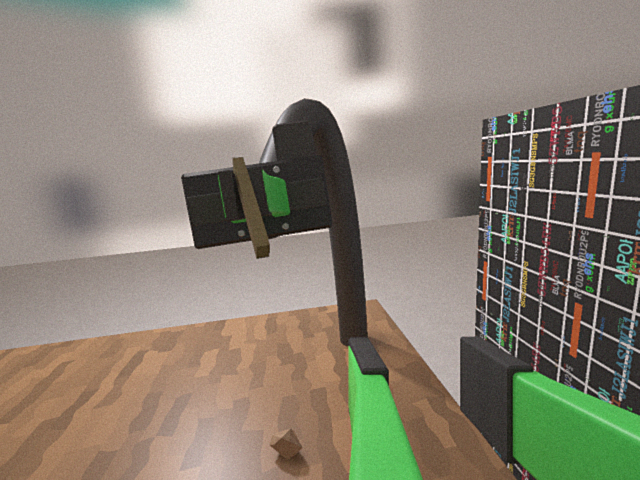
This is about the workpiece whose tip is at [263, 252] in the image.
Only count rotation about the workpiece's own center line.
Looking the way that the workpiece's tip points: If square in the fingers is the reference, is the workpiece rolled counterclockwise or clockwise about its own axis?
counterclockwise
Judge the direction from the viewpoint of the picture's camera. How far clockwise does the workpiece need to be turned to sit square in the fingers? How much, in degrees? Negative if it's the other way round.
-10
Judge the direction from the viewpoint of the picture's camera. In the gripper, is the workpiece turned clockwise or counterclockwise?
clockwise
